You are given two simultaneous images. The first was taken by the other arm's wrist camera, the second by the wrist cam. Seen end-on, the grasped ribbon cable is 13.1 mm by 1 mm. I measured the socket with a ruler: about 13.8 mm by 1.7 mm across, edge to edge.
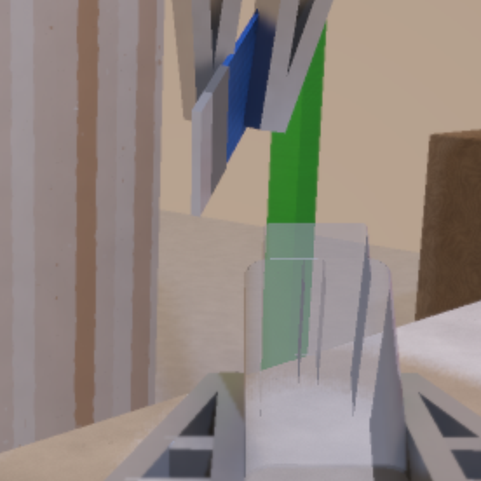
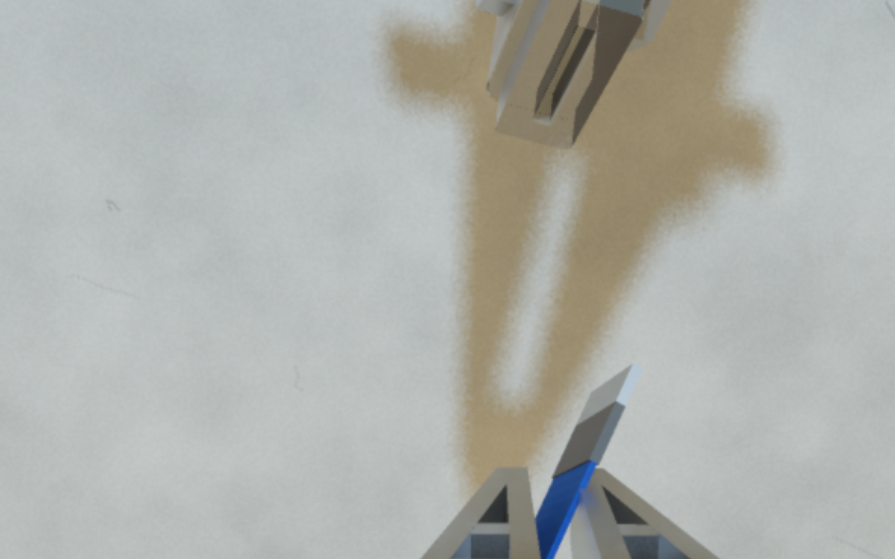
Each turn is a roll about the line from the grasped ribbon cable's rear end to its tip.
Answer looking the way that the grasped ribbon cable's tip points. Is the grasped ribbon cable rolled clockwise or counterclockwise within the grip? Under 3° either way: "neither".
clockwise
